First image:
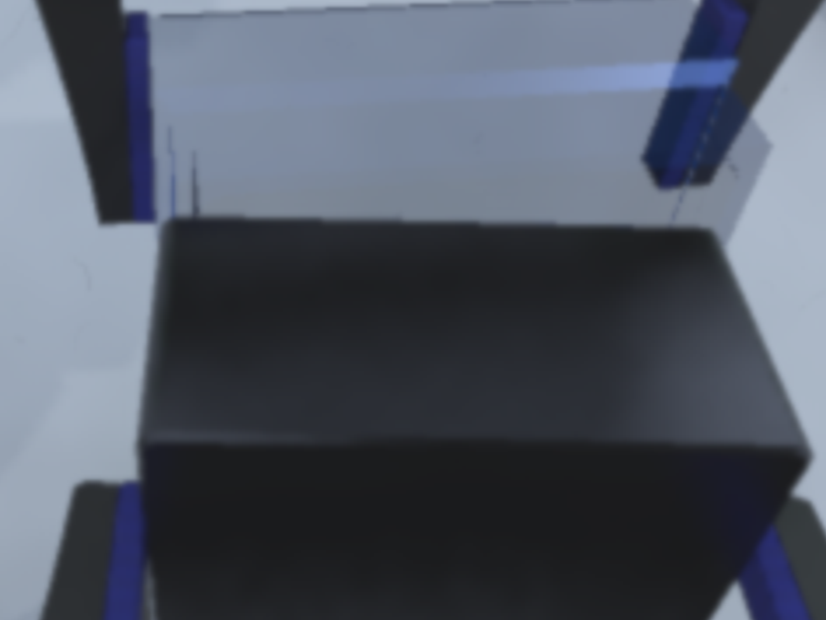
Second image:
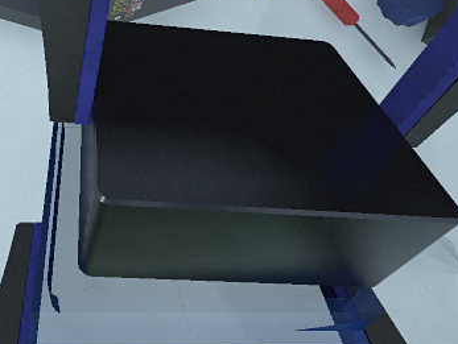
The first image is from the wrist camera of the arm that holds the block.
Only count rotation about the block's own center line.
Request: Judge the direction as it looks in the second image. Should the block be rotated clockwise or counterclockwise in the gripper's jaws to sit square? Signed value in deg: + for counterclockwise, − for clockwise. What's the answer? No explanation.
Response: 0
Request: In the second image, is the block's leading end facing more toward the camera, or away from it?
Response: Away
